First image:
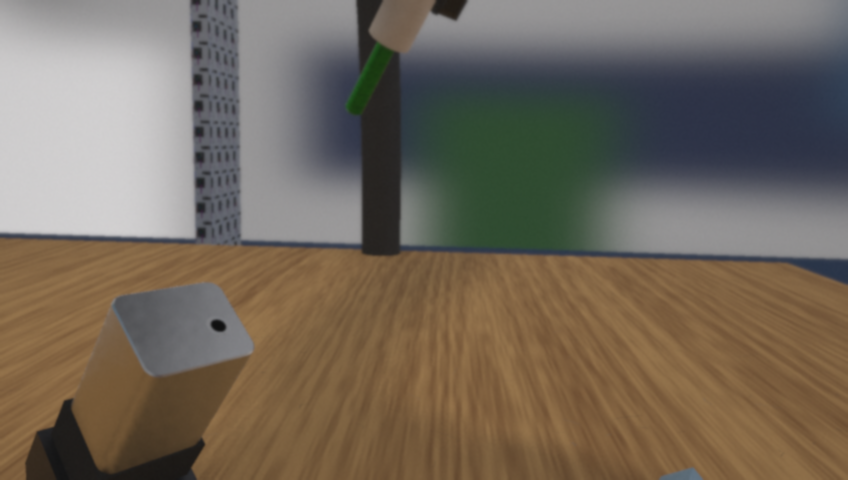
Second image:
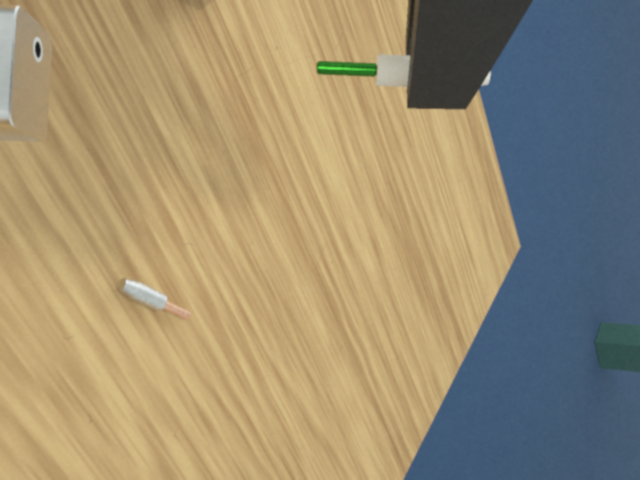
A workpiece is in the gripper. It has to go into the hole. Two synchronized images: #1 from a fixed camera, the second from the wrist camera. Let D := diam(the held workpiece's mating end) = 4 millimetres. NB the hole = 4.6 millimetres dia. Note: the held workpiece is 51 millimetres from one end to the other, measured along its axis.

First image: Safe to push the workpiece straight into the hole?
Not yet. Move the workpiece 3.4 mm to the left and 3.0 mm away from the viewer. Then guide it straight in.
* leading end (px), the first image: (352, 111)
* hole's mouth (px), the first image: (218, 325)
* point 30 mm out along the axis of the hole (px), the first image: (257, 253)
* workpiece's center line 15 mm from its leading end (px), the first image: (382, 52)
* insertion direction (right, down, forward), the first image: [-0.49, 0.69, 0.53]
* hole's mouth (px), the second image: (37, 49)
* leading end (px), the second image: (316, 67)
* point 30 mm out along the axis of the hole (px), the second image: (143, 54)
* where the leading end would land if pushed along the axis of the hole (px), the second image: (43, 54)
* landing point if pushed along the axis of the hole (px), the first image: (225, 338)
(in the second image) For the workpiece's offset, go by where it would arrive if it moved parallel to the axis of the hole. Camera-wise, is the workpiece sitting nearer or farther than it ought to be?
farther
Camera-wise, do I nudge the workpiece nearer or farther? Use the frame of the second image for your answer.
nearer
